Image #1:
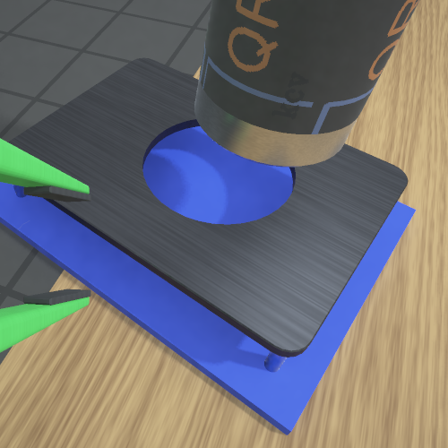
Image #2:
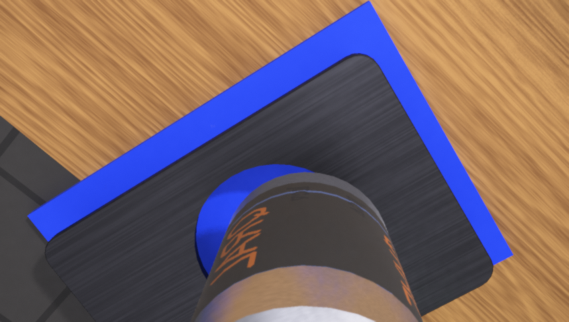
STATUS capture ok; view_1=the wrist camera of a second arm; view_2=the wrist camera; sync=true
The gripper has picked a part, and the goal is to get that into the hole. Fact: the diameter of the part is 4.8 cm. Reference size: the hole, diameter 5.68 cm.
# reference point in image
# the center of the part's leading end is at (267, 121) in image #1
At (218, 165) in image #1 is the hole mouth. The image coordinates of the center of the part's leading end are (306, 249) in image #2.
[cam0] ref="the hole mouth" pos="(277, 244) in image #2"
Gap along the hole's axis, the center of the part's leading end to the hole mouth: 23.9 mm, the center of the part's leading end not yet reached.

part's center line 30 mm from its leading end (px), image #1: (300, 24)
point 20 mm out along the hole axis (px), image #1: (226, 120)
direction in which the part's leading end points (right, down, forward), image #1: [-0.07, 0.62, 0.78]
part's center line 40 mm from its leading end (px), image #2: (306, 314)
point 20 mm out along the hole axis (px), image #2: (275, 272)
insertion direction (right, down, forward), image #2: [0.02, -0.29, 0.96]
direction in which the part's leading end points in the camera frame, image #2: [0.04, -0.22, 0.98]
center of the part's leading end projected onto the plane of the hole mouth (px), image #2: (305, 217)
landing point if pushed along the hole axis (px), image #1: (253, 175)

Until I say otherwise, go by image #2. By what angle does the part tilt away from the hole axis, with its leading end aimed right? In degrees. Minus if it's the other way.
1

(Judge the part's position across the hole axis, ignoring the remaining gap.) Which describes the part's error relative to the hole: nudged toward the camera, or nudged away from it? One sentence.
It's nudged toward the camera.

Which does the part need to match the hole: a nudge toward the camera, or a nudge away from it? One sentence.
It needs a nudge away from the camera.

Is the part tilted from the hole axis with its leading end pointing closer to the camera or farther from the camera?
farther

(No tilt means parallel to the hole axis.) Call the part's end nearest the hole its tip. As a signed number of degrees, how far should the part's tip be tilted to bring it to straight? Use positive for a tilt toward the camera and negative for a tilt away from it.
+5°
